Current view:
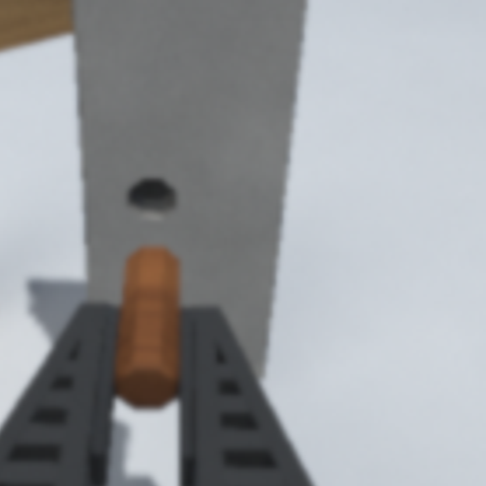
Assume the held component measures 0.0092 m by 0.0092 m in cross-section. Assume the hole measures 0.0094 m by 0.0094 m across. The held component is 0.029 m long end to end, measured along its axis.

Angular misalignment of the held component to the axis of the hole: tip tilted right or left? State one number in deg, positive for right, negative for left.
0
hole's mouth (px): (152, 199)
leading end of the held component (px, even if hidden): (152, 266)
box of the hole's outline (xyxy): [128, 178, 176, 219]
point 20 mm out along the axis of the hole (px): (148, 260)
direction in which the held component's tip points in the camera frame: [0.03, -0.55, 0.83]
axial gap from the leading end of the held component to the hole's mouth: 22 mm
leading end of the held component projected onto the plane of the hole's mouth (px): (156, 198)
